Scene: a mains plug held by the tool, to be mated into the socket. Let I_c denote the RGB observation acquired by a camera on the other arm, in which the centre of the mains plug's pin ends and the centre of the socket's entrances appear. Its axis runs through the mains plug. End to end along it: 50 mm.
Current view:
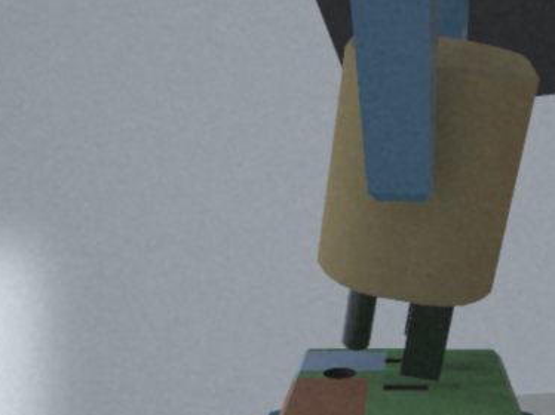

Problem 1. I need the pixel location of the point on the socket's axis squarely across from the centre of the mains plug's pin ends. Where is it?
(374, 350)

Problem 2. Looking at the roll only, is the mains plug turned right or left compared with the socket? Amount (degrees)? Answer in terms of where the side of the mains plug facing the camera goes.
Left, 2 deg

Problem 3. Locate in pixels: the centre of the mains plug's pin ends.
(390, 350)

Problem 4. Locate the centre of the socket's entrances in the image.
(374, 373)

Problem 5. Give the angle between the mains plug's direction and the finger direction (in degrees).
15 deg

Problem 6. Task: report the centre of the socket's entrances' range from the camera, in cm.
13.4 cm

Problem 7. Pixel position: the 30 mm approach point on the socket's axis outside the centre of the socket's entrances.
(374, 195)

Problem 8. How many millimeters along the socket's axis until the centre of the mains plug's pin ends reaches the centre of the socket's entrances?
3.9 mm

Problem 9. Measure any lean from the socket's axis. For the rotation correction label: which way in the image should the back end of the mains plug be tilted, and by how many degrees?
Left, 9°

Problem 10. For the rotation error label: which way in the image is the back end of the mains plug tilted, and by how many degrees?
Right, 9°

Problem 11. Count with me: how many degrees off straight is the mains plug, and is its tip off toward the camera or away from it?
13 degrees, away from the camera.

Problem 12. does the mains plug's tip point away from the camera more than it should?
yes

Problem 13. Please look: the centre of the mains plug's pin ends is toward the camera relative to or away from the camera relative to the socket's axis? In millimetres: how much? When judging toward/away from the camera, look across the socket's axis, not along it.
Toward, 0.2 mm
